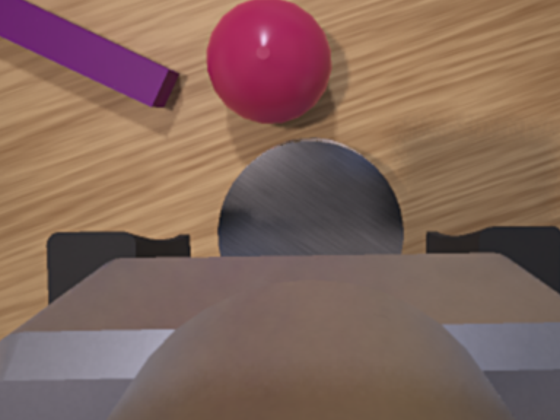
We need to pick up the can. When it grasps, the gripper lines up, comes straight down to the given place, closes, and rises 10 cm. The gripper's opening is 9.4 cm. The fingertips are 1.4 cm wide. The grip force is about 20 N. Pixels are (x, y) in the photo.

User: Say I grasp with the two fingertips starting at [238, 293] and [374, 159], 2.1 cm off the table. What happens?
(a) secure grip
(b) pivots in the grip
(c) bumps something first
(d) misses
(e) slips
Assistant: a
